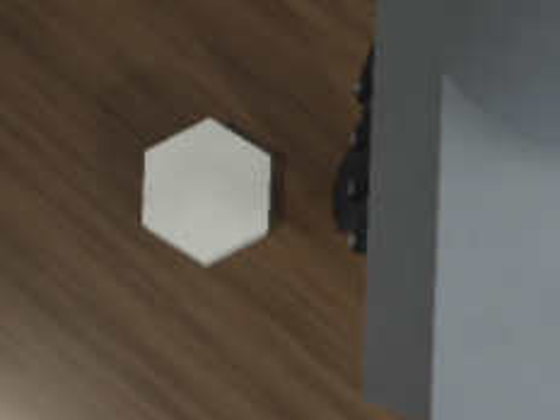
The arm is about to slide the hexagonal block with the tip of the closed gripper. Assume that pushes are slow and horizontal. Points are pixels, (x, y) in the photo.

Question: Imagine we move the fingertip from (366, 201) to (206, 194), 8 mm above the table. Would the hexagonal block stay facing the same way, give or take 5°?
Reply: Yes.
